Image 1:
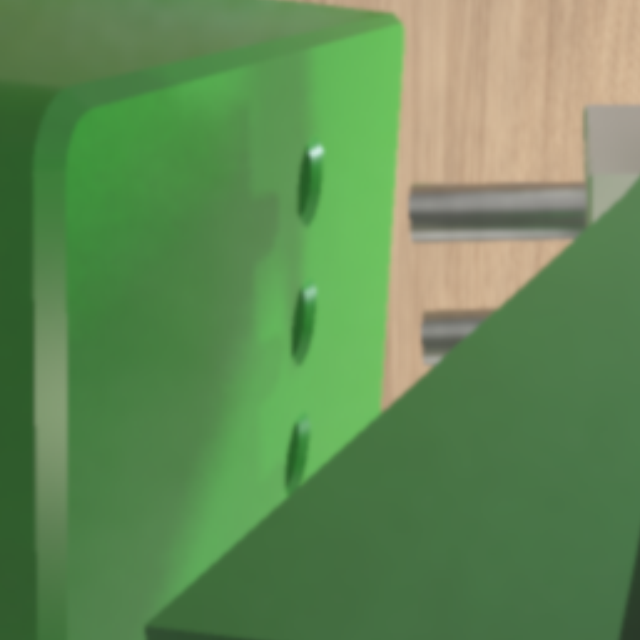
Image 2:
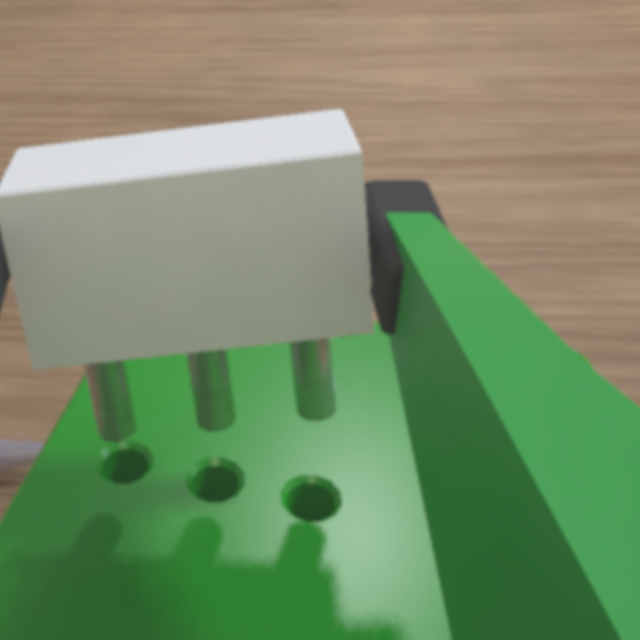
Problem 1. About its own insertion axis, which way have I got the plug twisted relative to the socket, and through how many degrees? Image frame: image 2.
Counterclockwise, through 16 degrees.

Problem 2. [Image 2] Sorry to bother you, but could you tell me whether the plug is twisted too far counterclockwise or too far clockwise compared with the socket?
Counterclockwise

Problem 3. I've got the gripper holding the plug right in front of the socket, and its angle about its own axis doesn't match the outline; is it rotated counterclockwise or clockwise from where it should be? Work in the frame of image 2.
It's rotated 16° counterclockwise from where it should be.

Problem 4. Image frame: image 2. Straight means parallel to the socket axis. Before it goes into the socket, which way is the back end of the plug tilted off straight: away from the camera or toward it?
The back end is tilted 6° away from the camera.

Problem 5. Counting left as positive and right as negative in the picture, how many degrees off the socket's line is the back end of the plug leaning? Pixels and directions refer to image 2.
5°
